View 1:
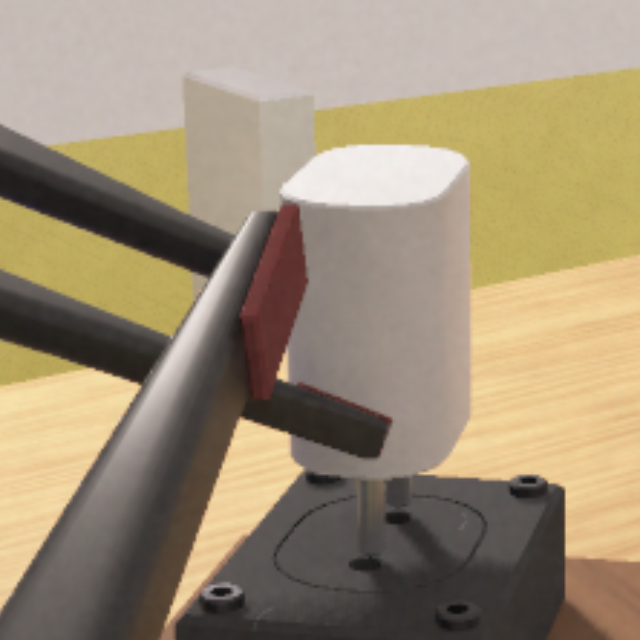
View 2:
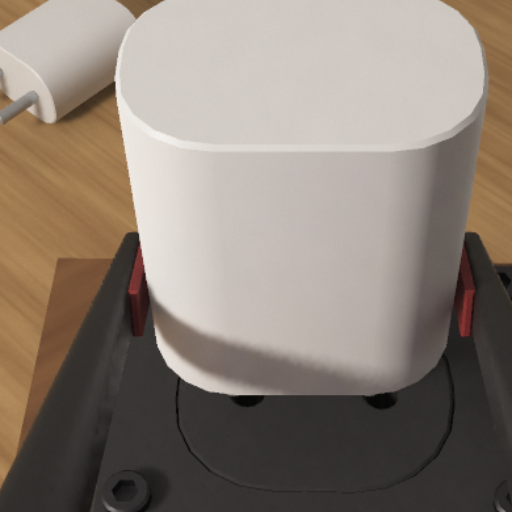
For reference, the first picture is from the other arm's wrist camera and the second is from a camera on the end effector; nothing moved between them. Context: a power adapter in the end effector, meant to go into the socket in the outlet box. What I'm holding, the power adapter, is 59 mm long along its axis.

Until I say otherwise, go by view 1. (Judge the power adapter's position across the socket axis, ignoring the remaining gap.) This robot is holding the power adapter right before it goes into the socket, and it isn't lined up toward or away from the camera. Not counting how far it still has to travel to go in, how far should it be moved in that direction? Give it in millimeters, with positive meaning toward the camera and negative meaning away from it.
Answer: +2 mm
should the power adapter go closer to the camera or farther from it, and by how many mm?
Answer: closer to the camera, 2 mm
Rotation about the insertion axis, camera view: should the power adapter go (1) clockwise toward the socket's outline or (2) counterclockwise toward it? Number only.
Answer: 1
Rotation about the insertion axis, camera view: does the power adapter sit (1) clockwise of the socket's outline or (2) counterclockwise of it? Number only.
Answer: 2
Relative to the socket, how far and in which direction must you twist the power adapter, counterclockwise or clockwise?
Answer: Twist it 2° clockwise.
